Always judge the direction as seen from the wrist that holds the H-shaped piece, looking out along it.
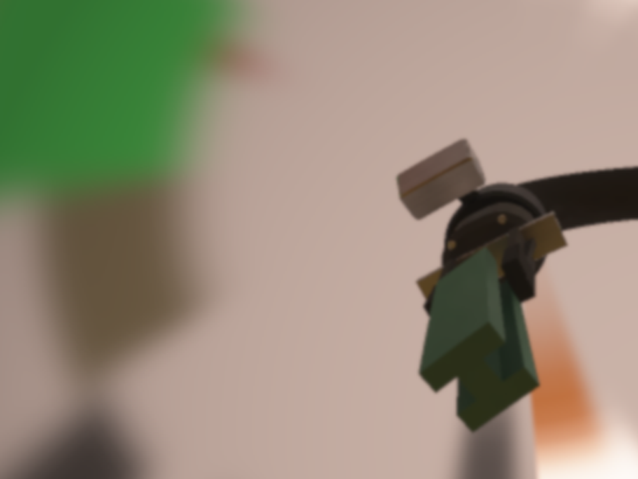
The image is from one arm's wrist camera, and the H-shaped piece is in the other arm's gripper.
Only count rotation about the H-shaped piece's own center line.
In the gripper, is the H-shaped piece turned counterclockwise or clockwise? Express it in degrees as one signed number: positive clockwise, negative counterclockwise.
8
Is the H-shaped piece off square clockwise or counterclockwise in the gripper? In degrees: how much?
8° clockwise
